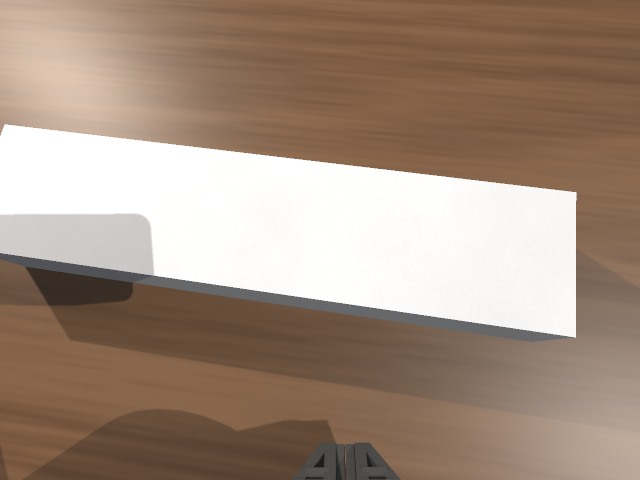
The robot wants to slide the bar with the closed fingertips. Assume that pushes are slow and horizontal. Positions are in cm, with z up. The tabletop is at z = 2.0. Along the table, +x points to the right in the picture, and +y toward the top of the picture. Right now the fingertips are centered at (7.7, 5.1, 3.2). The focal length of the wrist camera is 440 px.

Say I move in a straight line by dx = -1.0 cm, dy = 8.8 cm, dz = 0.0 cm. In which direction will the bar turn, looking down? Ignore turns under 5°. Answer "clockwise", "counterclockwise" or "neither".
counterclockwise
